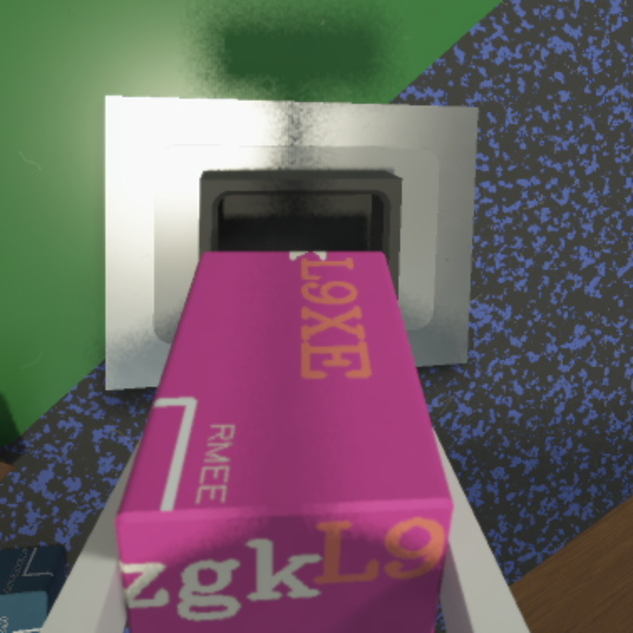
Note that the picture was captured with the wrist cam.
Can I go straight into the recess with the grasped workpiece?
No. Tilt the grasped workpiece's tail end 11° right and 13° towards the camera, pivoting on its leading end. Shift the grasped workpiece 8.6 mm right and 5.9 mm towards the camera. Then slide it straight in.

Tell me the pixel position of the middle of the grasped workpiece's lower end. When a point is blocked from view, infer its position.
(292,306)

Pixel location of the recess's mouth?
(303,257)

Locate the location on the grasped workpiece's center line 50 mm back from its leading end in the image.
(290,443)

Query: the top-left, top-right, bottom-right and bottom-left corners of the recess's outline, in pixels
(217,196), (385,195), (381,313), (216,322)

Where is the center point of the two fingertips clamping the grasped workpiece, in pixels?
(290,439)

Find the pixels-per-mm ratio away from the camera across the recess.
2.7

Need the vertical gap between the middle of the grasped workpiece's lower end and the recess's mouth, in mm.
23.6 mm
